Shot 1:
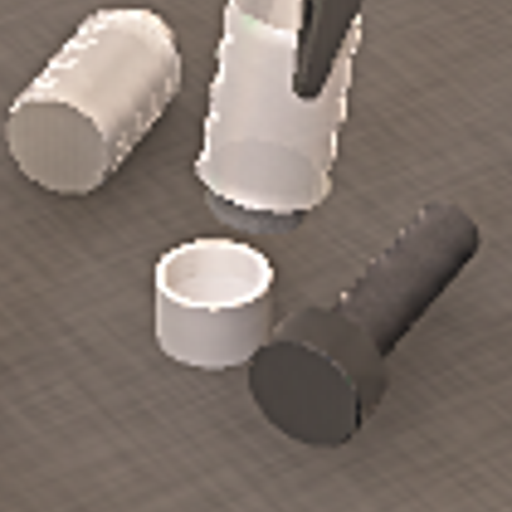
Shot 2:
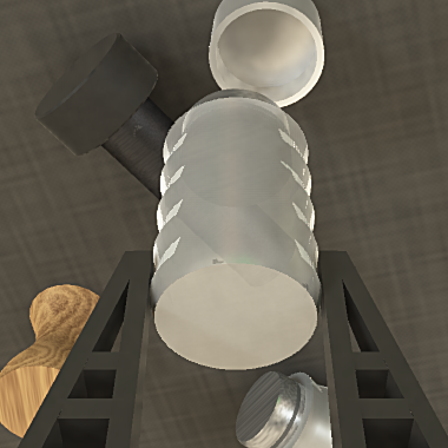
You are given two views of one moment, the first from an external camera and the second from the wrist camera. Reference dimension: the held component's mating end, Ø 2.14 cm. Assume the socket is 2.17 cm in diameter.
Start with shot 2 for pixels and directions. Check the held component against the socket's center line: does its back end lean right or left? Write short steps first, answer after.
Tip at [235, 130]
30 mm back along its center line: [235, 237]
If it were straight, that would be at [229, 211]
The difference has a component of 7.2 px right
At about 5.82 px/mm, that's 7.2 / 5.82 = 1.2 mm
Its back end leans asin(1.2 / 30) = 2° that way, so its tip points left
Final answer: Right

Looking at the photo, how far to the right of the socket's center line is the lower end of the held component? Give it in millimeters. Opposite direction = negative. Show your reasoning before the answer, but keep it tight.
Tip at [235, 130], socket at [266, 57]
Gap along the axis ≈ 18.9 mm
Pushed straight in, it lands at [238, 90]
Its miss has a component of 26.0 px left
Scale that way ≈ 4.62 px/mm
Offset = 26.0 / 4.62 = 5.6 mm
Final answer: -5.6

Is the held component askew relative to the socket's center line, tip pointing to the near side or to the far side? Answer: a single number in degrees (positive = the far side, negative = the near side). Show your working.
If it were straight, the held component would be seen about 28° from end-on
It's seen about 38° from end-on
Its back end leans 38 - 28 = 10° to the far side, so its tip points to the near side
Final answer: -10

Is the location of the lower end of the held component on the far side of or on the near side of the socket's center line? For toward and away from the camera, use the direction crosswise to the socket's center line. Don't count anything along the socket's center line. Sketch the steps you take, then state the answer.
Shot 2: tip at [235, 130], socket at [266, 57]
Shot 1: tip at [256, 210], socket at [213, 274]
Let g be the gap along the axis, d the offset away from shot 2's camera, and s the offset to the right in shot 2
s ≈ -5.6 mm
In shot 2 it looks 14.6 mm out along the axis: 0.39 g + 0.92 d + 0.03 s = 14.6
In shot 1 it looks 13.4 mm out along the axis: 0.81 g + 0.16 d + 0.57 s = 13.4
Solving: g = 18.9 mm, d = 8.0 mm
Final answer: Far side
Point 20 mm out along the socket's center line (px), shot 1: [212, 197]
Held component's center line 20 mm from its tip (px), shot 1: [272, 127]
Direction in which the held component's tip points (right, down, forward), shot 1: [-0.18, 0.87, 0.46]
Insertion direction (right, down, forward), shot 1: [-0.02, 0.83, 0.55]
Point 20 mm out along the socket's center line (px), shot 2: [265, 97]
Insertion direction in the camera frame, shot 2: [0.04, -0.47, 0.88]
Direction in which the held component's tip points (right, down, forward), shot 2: [0.00, -0.63, 0.78]
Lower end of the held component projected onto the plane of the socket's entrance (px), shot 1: [256, 282]

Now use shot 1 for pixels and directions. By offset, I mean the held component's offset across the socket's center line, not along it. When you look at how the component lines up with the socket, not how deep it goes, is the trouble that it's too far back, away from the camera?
No

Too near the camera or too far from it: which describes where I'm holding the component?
Too near the camera.

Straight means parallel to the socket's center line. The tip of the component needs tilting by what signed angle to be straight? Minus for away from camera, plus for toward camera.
-5°

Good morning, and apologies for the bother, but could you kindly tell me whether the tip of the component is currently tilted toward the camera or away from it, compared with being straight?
Toward
